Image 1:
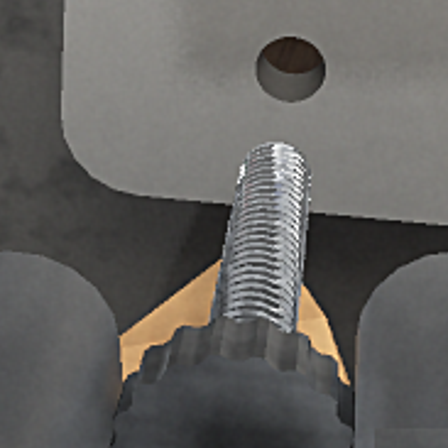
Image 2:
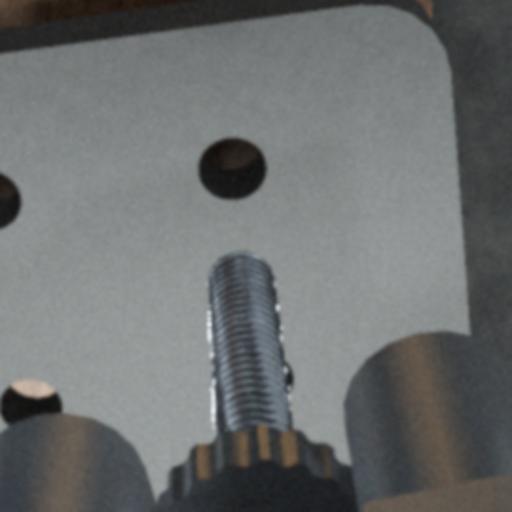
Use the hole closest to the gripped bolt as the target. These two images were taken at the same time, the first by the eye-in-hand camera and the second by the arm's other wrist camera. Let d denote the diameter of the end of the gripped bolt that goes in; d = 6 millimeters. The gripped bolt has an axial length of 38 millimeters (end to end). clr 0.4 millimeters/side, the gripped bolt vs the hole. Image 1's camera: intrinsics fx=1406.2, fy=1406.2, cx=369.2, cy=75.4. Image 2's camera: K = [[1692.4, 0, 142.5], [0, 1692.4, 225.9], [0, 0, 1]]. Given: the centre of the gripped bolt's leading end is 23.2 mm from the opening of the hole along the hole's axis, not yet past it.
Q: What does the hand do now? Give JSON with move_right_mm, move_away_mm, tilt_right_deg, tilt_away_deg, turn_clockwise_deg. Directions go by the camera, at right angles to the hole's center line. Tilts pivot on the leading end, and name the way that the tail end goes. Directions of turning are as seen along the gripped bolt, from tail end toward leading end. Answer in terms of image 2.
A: {"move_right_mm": 0.0, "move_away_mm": 0.0, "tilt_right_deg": 0, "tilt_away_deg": 0, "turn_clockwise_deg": 0}
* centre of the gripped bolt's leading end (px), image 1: [275, 172]
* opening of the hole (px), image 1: [290, 69]
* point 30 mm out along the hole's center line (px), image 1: [270, 210]
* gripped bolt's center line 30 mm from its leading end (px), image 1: [245, 380]
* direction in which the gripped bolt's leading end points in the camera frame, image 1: [0.00, -0.37, 0.93]
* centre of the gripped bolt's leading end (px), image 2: [241, 279]
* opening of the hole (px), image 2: [232, 169]
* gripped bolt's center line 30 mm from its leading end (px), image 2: [257, 478]
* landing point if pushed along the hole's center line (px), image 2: [232, 169]
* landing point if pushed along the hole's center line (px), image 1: [290, 69]
